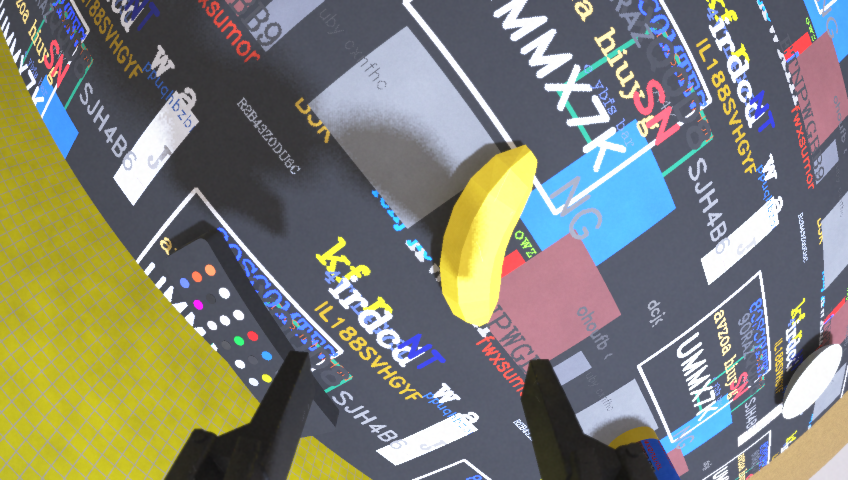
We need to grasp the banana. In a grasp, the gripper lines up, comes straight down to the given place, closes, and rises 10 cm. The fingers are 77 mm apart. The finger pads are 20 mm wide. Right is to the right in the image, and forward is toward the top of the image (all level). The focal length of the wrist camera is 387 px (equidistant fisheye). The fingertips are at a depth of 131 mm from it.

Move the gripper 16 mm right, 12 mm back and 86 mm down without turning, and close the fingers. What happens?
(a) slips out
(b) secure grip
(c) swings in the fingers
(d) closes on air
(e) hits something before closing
b

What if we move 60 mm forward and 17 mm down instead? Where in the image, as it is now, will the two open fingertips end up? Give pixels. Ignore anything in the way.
(303, 199) and (534, 207)

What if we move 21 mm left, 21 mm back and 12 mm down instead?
(280, 388) and (461, 400)

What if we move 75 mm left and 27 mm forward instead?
(131, 298) and (306, 318)

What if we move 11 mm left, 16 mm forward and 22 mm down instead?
(295, 304) and (492, 312)
